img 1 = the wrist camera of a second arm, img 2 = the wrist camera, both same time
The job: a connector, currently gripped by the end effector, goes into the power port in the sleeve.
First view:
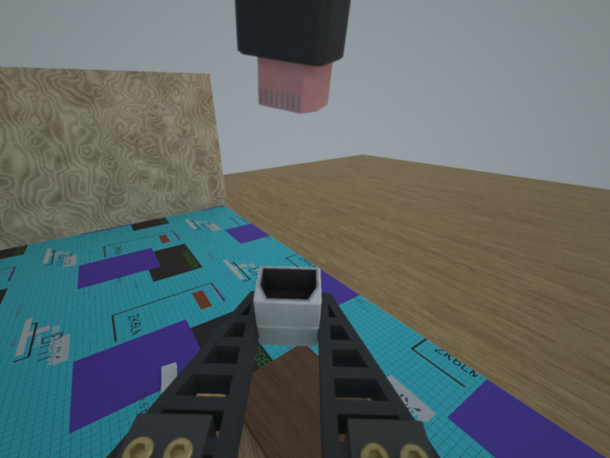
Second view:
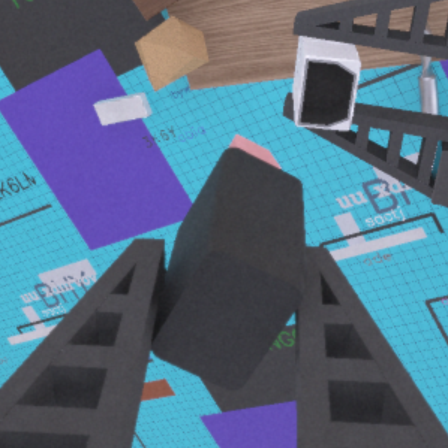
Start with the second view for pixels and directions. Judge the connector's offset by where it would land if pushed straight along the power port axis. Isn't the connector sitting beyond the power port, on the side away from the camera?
No
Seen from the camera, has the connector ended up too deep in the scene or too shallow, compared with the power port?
Too shallow
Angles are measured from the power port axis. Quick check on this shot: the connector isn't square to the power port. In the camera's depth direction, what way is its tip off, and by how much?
Away from the camera, 3.2°
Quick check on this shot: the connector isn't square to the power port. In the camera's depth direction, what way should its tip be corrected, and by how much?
Toward the camera, 3.2°
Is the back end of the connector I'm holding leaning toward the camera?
Yes.
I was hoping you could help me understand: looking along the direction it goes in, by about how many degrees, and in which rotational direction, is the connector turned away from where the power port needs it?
22.8° clockwise
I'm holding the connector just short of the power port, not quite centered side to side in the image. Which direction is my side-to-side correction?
Rightward.
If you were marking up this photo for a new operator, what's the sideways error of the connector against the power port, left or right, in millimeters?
Left, 19.5 mm
